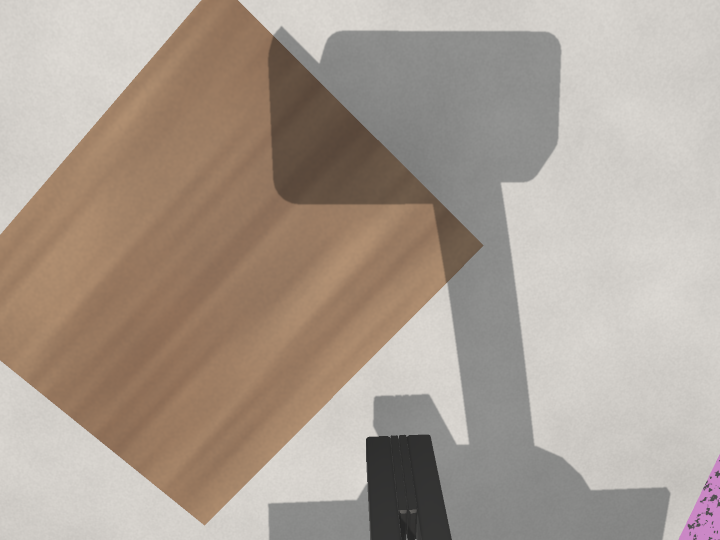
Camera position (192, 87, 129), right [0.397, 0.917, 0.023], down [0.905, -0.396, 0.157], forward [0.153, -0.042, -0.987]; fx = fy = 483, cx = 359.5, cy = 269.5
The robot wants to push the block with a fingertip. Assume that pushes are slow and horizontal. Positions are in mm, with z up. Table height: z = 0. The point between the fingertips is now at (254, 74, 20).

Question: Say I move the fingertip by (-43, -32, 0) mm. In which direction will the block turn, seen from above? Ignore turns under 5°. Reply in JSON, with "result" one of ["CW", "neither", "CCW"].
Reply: {"result": "CW"}
